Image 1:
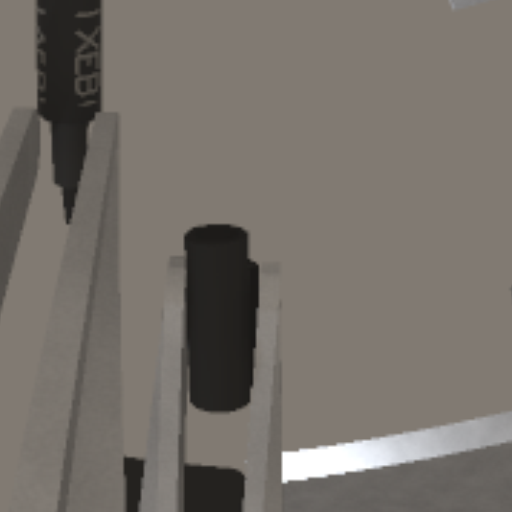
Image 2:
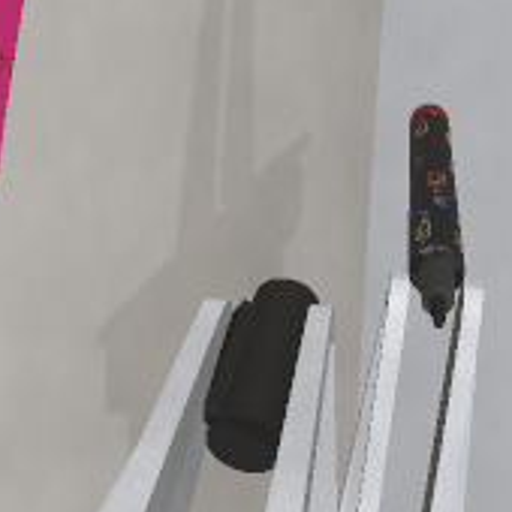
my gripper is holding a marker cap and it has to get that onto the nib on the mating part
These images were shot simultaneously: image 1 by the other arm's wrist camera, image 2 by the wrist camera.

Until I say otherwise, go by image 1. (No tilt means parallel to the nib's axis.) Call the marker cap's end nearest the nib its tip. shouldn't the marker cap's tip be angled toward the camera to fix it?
yes

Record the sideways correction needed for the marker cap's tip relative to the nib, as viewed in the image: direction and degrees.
Right, 3°

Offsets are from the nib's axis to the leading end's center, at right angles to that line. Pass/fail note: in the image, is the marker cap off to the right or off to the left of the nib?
Off to the right

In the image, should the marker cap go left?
Yes
